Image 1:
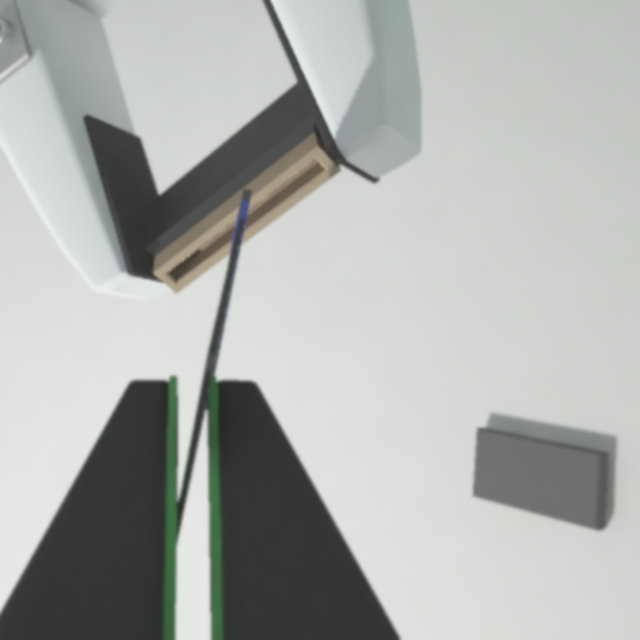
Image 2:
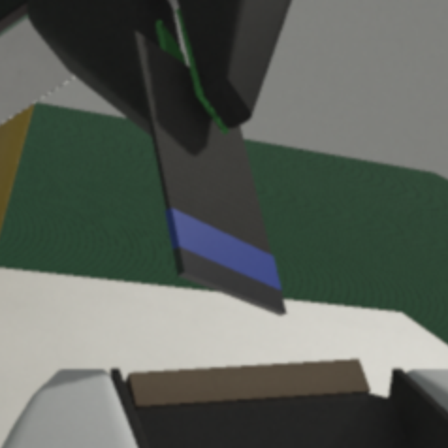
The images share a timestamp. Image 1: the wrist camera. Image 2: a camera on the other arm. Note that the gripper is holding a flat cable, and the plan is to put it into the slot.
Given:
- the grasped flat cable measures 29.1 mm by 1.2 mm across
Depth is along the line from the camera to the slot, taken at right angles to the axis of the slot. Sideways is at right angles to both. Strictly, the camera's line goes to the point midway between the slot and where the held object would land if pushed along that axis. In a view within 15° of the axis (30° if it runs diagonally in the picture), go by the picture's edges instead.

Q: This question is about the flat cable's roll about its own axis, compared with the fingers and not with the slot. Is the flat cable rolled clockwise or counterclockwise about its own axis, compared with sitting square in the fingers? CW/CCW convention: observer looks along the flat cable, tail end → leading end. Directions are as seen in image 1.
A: Clockwise

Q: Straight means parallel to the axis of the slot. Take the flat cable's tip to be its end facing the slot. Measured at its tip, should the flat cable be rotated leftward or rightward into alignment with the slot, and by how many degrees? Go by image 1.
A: Leftward, 6°

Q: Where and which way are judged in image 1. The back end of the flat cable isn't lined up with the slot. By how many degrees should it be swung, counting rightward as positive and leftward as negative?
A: +6°

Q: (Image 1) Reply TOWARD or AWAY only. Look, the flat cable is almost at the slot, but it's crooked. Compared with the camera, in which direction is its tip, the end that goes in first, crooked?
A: AWAY

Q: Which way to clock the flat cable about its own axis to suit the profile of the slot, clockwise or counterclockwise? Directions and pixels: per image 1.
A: Clockwise

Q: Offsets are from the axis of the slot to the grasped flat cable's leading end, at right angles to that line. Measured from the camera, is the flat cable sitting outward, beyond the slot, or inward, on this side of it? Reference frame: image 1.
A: Outward
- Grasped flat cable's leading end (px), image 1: [229, 283]
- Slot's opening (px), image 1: [243, 224]
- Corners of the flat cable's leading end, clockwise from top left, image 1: [243, 189], [252, 190], [216, 369], [208, 367]
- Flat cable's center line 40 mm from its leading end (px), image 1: [187, 474]
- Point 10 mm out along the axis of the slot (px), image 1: [244, 259]
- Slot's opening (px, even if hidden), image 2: [239, 374]
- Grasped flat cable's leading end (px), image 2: [236, 295]
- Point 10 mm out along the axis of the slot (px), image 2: [221, 313]
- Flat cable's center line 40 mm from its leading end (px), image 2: [186, 70]
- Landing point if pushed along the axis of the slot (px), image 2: [259, 373]
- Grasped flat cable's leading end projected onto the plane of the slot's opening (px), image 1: [229, 236]
